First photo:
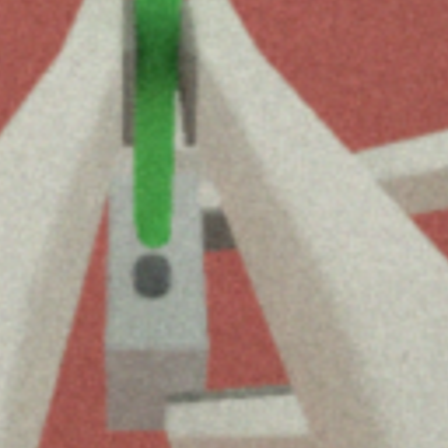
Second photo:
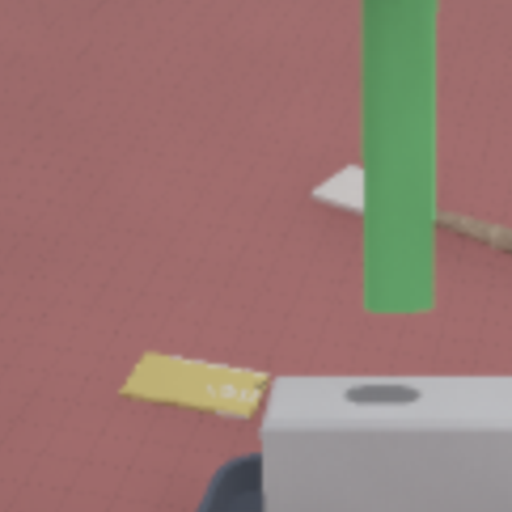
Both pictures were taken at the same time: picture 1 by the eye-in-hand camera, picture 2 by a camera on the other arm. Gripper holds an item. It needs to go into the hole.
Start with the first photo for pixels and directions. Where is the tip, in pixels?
[152, 228]

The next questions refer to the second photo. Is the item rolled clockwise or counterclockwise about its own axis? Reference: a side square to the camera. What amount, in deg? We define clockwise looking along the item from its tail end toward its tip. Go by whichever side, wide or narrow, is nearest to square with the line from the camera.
Unclear from this view: somewhere between 1° counterclockwise and 30° counterclockwise. I'd look again from closer, or from another side.

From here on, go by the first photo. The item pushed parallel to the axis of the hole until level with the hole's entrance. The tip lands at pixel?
[151, 265]

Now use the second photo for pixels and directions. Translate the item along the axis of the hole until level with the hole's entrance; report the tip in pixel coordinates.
[398, 394]

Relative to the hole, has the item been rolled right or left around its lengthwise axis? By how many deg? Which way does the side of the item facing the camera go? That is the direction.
Right, 15°

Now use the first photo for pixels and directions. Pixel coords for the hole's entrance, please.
[152, 275]

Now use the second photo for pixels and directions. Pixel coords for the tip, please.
[399, 306]

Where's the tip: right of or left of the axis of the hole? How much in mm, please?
Right, 2.1 mm

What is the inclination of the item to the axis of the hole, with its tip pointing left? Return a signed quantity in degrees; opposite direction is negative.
0

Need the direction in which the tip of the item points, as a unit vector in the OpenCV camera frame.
[0.00, 0.93, 0.36]

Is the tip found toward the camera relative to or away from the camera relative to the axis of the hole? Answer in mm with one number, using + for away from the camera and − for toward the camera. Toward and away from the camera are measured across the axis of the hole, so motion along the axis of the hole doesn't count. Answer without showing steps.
0.0

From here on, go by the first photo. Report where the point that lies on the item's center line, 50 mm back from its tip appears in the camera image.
[156, 27]

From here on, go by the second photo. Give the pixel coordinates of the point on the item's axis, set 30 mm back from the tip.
[399, 52]

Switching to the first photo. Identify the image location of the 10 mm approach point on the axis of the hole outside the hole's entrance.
[152, 243]

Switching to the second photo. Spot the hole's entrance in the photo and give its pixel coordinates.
[382, 394]

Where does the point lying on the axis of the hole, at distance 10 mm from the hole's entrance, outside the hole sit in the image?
[381, 318]

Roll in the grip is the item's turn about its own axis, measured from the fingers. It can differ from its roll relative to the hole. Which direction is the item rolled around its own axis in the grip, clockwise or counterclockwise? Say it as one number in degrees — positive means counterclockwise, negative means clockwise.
15

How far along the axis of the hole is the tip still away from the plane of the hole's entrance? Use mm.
11.5 mm

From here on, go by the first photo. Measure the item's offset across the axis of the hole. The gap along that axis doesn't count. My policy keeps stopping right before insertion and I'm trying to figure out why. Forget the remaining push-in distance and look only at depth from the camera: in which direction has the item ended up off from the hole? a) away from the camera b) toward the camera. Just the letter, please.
a
